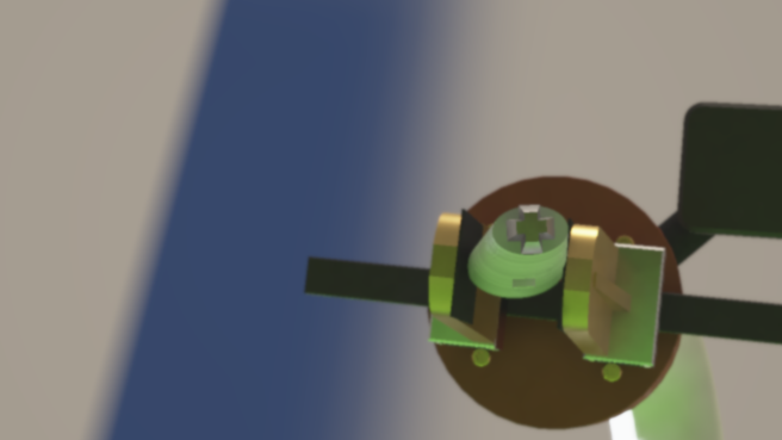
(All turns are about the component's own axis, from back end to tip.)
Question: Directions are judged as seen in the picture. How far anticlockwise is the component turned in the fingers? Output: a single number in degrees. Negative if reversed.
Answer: 9
